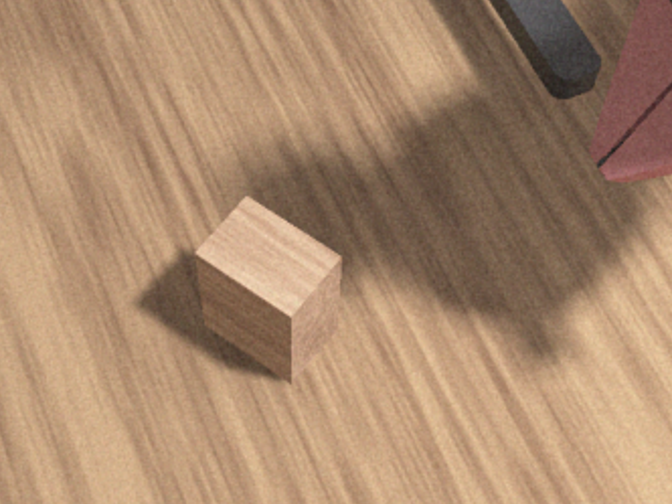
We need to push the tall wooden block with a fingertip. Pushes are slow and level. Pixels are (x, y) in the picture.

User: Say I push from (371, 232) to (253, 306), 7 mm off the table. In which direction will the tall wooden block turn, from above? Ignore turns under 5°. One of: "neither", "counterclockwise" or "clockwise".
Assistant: counterclockwise

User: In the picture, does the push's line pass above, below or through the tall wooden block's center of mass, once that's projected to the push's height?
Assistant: Above it

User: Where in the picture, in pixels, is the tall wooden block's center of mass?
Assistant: (269, 292)

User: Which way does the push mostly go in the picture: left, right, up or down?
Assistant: left
